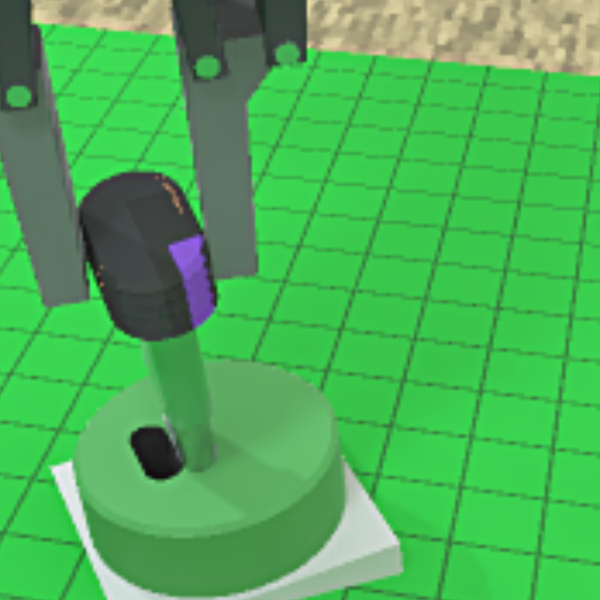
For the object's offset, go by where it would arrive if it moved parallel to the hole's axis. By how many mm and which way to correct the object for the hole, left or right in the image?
8.9 mm left
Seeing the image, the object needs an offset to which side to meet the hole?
The left
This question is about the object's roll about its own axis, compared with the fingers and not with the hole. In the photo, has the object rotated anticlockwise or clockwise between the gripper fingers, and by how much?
It has rotated 11° anticlockwise between the fingers.
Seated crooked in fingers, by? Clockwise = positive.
-11°
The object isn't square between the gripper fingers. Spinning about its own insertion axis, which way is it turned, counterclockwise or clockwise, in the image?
counterclockwise
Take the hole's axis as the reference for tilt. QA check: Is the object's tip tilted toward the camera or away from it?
The tip is tilted 7° away from the camera.
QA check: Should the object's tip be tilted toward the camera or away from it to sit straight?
The tip should be tilted 7° toward the camera.
